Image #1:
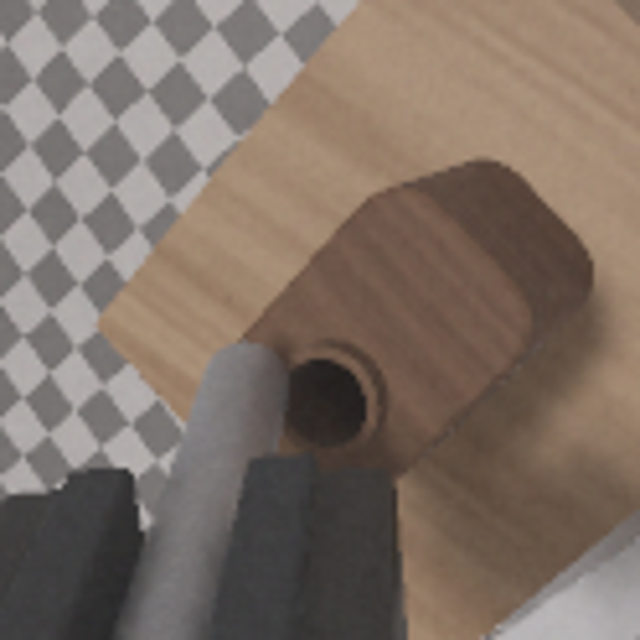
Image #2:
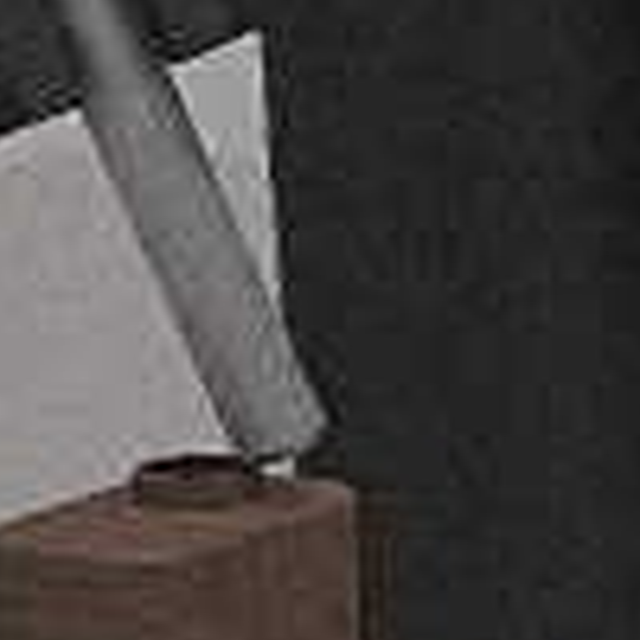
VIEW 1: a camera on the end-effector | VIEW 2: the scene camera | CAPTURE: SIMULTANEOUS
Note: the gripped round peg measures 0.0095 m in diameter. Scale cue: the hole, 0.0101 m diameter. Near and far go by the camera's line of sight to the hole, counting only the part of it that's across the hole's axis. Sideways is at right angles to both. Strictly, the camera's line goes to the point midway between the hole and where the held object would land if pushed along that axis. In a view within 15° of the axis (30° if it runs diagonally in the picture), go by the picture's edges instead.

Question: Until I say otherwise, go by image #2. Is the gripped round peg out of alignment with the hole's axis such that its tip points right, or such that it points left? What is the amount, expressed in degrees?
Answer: right, 22 degrees
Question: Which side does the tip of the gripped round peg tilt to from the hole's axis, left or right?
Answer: right
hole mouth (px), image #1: (324, 403)
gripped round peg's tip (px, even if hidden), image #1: (247, 378)
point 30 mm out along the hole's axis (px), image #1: (191, 492)
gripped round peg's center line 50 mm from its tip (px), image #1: (185, 608)
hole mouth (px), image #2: (196, 467)
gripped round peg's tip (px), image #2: (286, 454)
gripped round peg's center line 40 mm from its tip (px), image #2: (119, 80)
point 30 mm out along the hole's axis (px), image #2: (184, 167)
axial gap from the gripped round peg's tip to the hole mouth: 0.14 cm
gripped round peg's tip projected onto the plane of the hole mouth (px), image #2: (287, 467)
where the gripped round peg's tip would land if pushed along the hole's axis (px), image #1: (253, 375)
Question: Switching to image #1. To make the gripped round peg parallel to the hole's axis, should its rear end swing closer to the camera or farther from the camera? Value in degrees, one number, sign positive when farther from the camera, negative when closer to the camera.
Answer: +15
